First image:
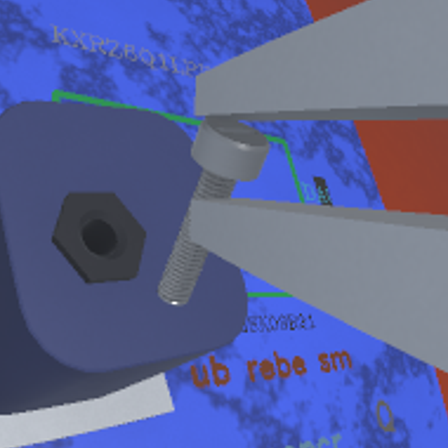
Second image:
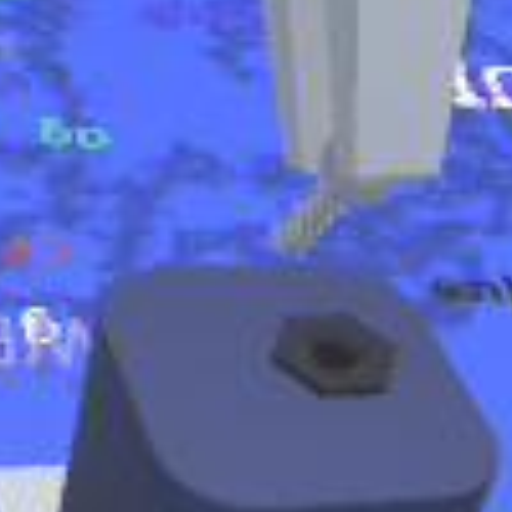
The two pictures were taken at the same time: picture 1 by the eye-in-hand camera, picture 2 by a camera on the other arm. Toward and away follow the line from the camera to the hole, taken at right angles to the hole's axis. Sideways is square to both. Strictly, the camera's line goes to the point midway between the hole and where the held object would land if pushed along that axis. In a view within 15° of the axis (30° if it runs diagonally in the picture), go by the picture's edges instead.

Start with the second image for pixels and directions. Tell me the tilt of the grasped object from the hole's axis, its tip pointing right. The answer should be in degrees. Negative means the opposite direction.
-15
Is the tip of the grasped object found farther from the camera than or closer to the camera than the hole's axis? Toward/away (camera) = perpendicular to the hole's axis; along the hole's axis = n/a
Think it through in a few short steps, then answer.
The second image: tip at (288, 239), hole at (335, 349)
The first image: tip at (172, 295), hole at (103, 234)
Let g be the gap along the axis, d the offset away from the second image's camera, and s the offset to the right in the second image
s ≈ -9.6 mm
In the second image it looks 12.3 mm out along the axis: 0.81 g + 0.59 d + 0.01 s = 12.3
In the first image it looks 1.9 mm out along the axis: 0.62 g - 0.68 d - 0.4 s = 1.9
Solving: g = 7.9 mm, d = 10.1 mm
Final answer: farther
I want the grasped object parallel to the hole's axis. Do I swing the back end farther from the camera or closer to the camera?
farther
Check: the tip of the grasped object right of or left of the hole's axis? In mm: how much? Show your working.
Tip at (288, 239), hole at (335, 349)
Gap along the axis ≈ 8.0 mm
Pushed straight in, it lands at (275, 287)
Its miss has a component of 74.4 px left
Scale that way ≈ 7.75 px/mm
Offset = 74.4 / 7.75 = 9.6 mm
Final answer: left, 9.6 mm
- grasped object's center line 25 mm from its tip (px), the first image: (231, 144)
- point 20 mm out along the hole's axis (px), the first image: (172, 175)
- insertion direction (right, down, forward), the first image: [-0.54, 0.48, 0.69]
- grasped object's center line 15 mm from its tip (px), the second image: (332, 192)
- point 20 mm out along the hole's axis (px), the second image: (372, 222)
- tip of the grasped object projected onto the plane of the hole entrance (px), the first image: (144, 312)
